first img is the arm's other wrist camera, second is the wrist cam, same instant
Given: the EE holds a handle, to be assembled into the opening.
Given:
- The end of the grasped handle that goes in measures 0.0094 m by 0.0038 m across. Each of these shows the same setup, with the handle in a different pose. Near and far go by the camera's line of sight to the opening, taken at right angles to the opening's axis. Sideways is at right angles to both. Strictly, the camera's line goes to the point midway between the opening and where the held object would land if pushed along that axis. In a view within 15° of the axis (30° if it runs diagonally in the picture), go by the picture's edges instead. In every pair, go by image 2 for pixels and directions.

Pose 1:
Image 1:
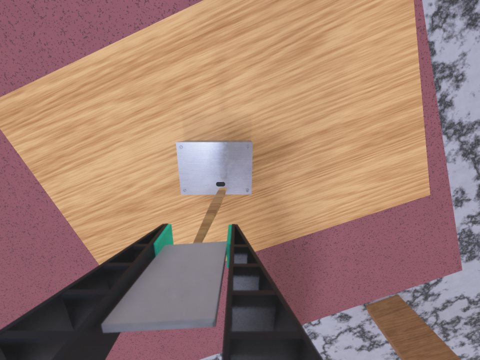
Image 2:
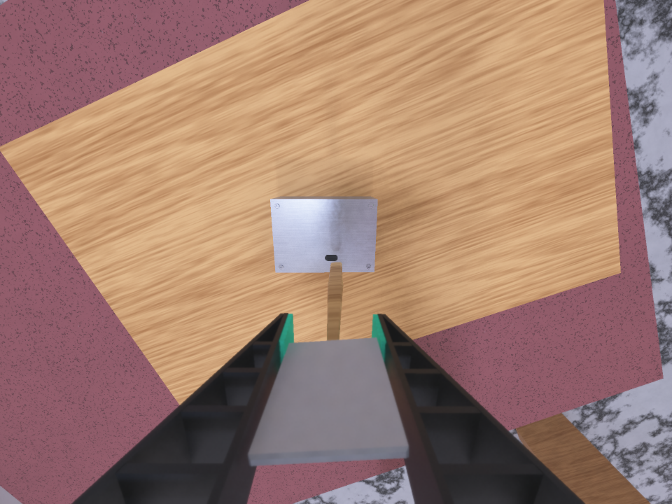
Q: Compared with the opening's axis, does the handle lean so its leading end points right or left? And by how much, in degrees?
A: right, 1 deg
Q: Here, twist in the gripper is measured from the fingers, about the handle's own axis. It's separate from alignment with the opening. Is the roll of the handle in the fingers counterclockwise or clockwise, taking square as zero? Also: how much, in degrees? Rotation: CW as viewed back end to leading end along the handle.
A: counterclockwise, 5 deg

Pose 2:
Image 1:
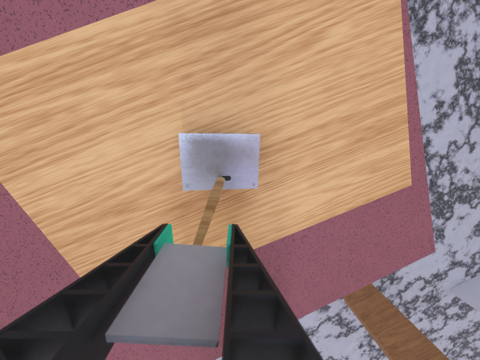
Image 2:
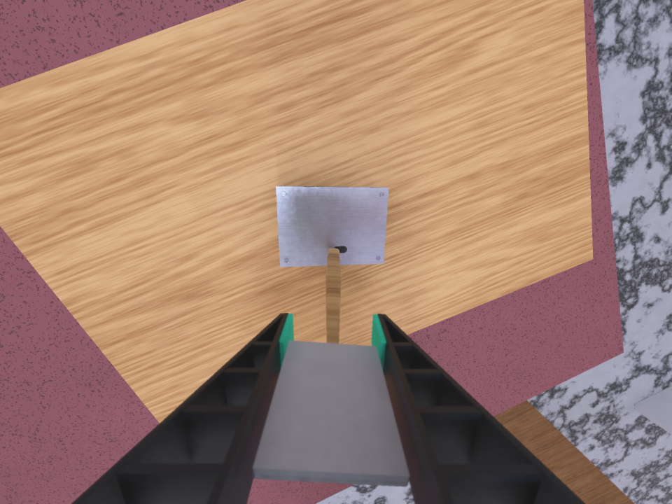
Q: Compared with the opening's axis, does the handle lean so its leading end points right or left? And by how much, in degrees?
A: right, 7 deg
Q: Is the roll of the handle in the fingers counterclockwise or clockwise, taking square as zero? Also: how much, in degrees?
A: clockwise, 4 deg

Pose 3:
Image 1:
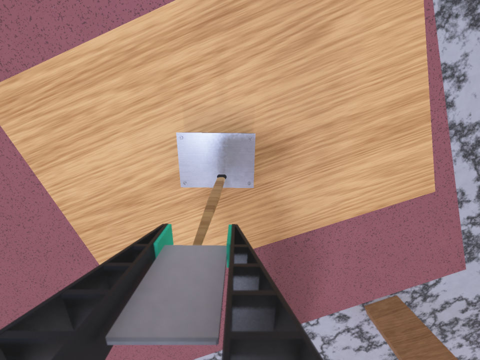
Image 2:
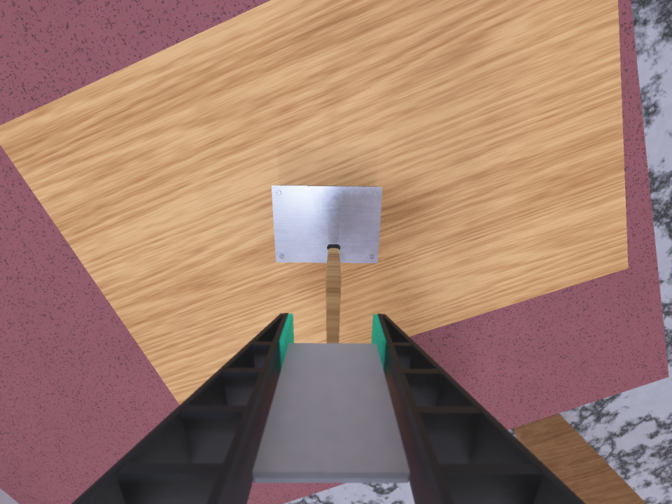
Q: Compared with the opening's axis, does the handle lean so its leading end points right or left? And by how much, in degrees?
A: 0 deg
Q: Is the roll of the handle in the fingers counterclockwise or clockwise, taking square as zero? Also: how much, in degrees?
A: 0 deg

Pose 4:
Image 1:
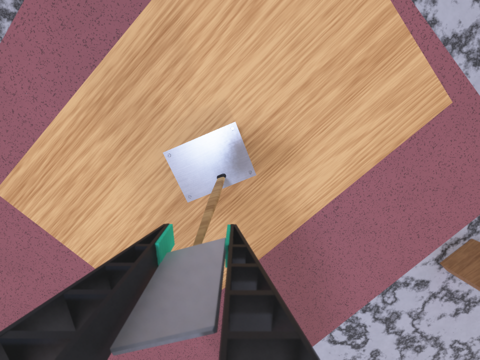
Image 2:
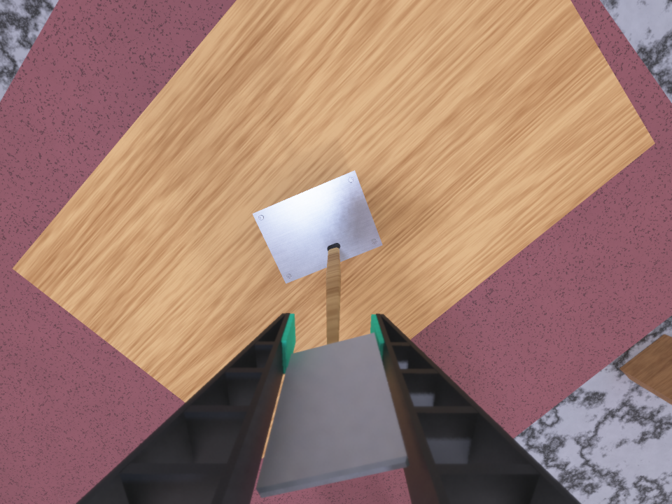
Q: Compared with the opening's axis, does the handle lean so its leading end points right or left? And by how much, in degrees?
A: 0 deg
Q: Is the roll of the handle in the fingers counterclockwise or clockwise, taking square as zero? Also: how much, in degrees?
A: counterclockwise, 17 deg
